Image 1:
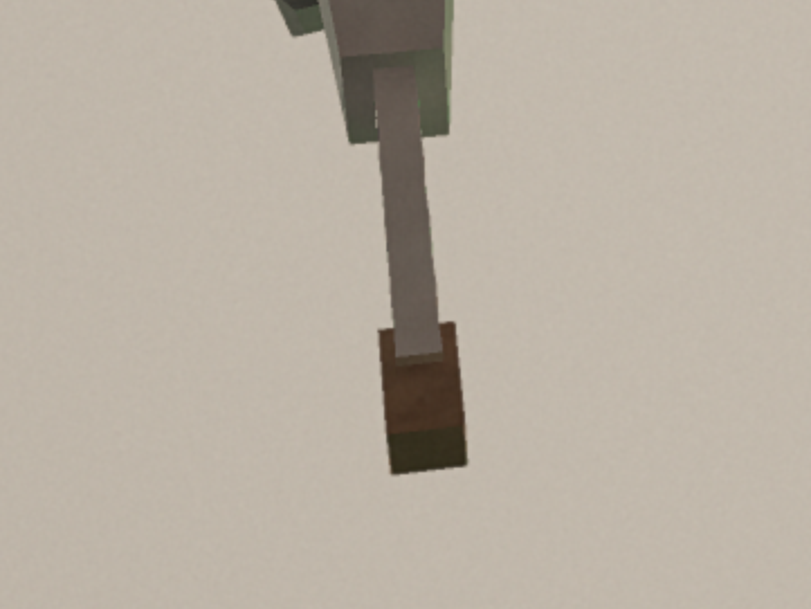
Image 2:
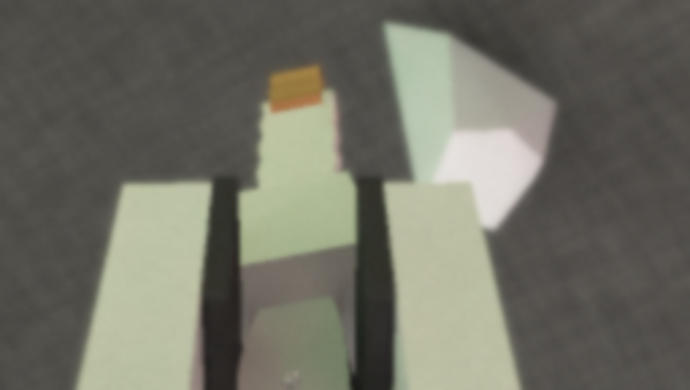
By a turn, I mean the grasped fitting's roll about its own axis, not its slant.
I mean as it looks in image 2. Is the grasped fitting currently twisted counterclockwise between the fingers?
yes
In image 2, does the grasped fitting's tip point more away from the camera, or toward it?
away
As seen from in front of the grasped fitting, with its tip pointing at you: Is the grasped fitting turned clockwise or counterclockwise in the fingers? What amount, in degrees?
12° clockwise
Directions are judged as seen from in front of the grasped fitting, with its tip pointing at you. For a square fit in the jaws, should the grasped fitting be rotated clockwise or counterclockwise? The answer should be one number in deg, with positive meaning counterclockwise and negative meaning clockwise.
12
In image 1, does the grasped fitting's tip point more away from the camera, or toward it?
toward
